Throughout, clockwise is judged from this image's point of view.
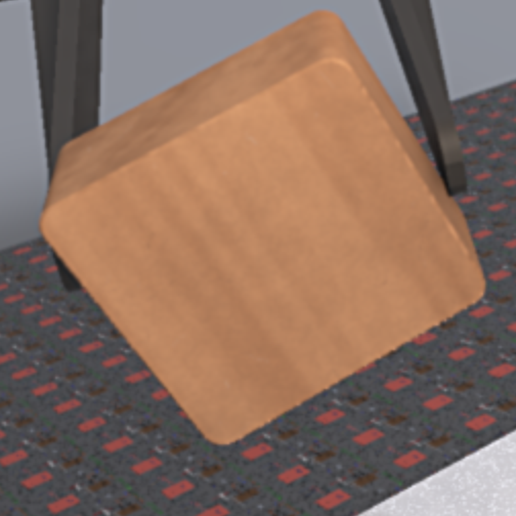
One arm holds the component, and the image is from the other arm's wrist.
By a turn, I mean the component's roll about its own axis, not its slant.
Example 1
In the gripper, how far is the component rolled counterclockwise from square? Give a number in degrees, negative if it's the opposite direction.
19
